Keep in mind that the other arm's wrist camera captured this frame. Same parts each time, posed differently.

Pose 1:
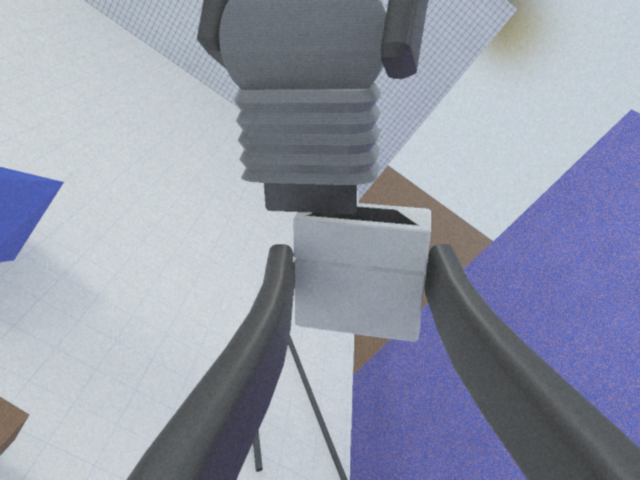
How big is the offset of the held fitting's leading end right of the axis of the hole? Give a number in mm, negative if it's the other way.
-13.2
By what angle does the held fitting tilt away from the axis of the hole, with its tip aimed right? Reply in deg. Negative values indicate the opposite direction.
2
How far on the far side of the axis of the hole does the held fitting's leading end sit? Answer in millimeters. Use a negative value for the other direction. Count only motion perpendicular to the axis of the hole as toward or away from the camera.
1.5
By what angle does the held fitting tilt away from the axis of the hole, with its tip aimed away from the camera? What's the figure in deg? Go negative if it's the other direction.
-2
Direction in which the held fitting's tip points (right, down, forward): [0.03, 0.92, 0.40]

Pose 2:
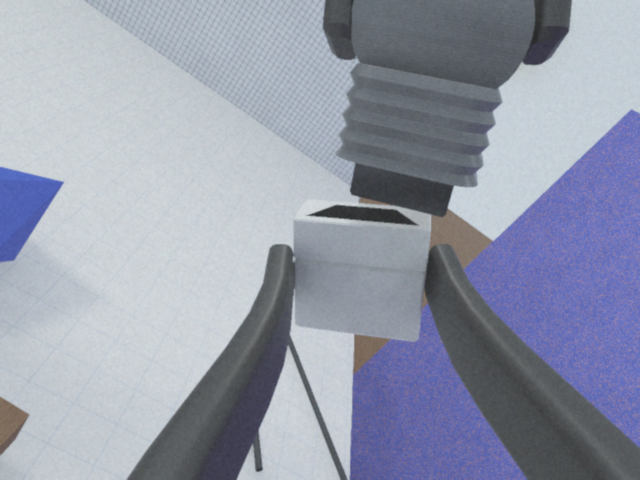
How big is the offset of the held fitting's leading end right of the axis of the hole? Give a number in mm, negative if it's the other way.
8.5
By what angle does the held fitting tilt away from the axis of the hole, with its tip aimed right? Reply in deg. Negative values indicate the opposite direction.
-9
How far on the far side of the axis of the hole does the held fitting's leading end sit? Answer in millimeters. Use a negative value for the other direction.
-2.0
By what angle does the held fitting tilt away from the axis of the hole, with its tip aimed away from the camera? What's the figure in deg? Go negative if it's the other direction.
-3
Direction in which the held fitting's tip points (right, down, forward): [-0.16, 0.91, 0.39]

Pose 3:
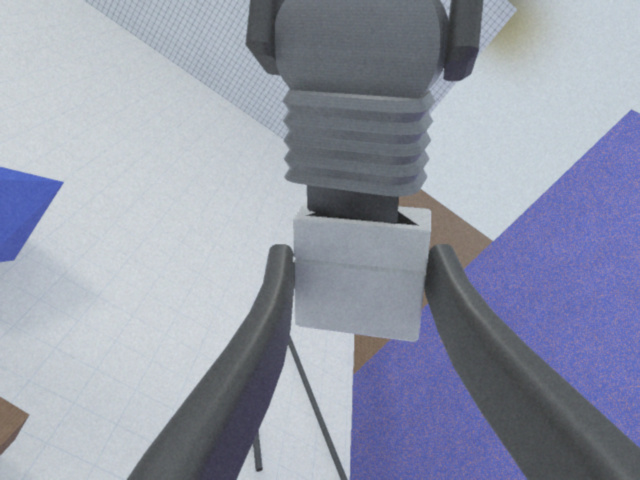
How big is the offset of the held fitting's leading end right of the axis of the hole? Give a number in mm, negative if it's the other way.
-2.3
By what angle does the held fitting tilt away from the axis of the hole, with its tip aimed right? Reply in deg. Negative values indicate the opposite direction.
0
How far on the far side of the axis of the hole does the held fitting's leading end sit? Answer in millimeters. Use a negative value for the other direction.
-0.2
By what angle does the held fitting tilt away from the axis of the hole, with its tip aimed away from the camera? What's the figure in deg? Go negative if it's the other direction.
0
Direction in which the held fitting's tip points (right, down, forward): [-0.01, 0.90, 0.43]

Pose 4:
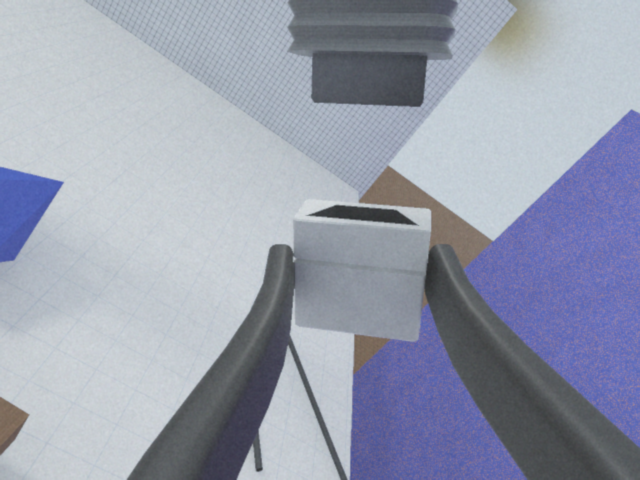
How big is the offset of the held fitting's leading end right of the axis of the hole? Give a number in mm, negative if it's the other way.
-0.2
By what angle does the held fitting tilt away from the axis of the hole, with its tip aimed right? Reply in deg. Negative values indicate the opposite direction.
-1
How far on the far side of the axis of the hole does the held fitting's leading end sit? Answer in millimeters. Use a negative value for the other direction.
-8.5
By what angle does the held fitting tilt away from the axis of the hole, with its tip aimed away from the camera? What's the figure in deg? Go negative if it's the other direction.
-9
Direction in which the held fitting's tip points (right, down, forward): [-0.03, 0.96, 0.29]

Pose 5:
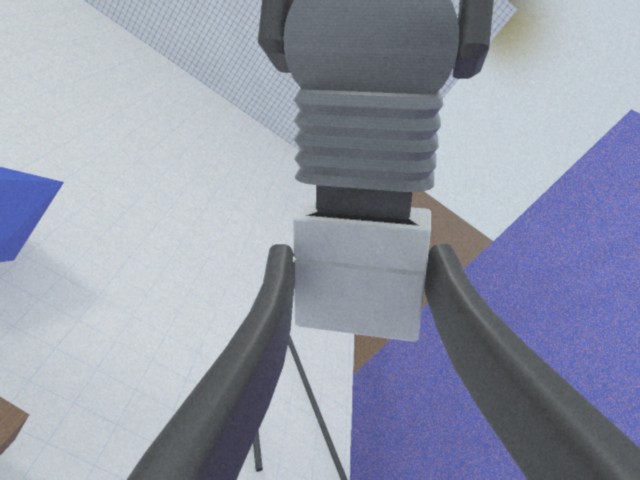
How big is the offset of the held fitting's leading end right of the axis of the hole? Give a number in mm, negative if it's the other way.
0.0
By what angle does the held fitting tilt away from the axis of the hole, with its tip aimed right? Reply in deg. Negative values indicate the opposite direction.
0
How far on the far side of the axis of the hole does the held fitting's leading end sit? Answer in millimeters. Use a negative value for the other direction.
0.0
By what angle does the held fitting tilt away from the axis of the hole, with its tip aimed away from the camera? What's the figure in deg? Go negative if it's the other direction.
0
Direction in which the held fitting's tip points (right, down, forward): [-0.01, 0.90, 0.43]

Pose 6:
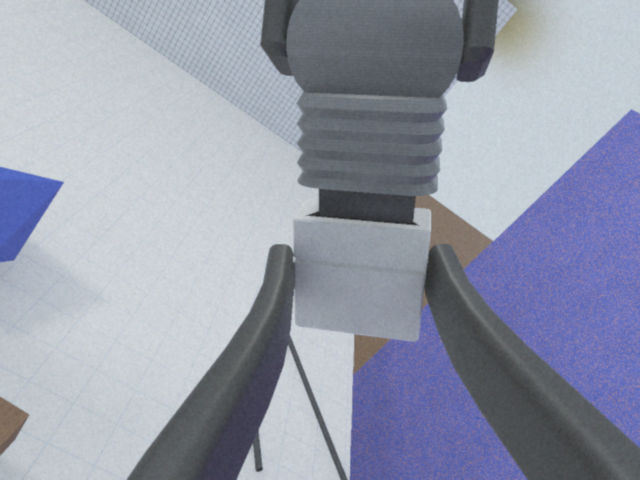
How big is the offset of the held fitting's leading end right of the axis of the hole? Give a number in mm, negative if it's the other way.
0.8
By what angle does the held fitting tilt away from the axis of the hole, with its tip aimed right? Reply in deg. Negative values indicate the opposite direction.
0
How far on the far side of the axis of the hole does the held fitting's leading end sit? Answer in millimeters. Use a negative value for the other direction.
-1.0
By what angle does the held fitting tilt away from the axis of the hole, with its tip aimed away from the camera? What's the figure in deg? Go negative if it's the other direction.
0
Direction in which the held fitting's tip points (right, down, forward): [-0.01, 0.90, 0.43]

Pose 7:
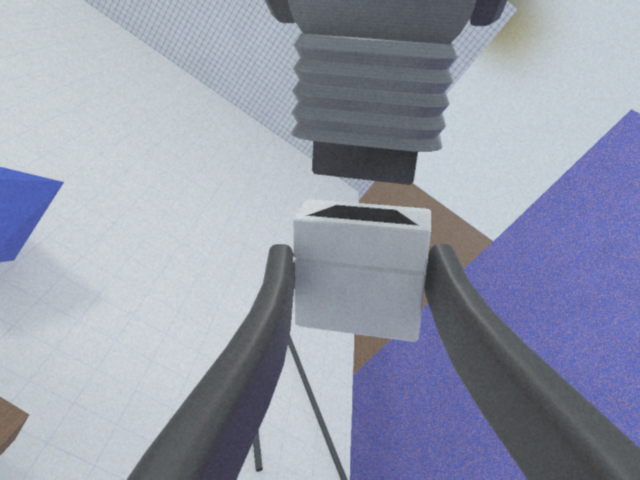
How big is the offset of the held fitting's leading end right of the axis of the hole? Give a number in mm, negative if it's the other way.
-0.6
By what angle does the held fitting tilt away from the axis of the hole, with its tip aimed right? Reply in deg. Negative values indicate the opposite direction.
-3
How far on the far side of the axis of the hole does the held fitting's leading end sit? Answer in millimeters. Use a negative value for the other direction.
-5.1
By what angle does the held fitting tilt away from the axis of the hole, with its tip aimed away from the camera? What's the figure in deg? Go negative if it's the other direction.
0
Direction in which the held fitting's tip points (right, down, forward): [-0.06, 0.90, 0.44]

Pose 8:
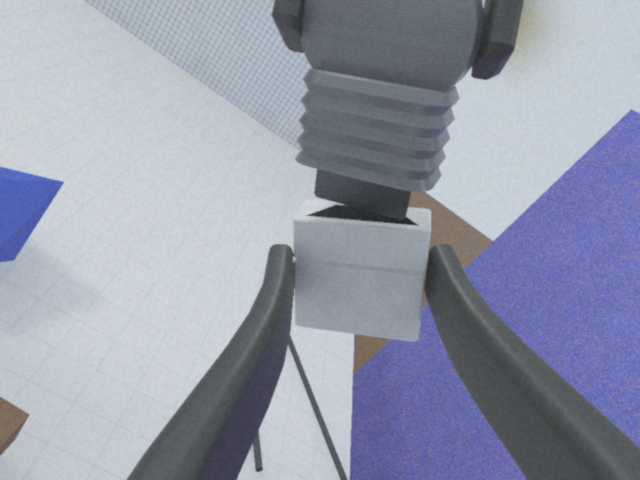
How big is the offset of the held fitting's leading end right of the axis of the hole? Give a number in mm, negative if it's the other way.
-0.4
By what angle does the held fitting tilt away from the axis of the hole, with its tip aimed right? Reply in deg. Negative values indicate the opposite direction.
-6
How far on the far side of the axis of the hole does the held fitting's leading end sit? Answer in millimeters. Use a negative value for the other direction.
-2.6
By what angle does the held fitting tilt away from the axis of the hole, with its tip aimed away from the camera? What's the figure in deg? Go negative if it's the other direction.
0
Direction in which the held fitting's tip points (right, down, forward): [-0.12, 0.89, 0.44]
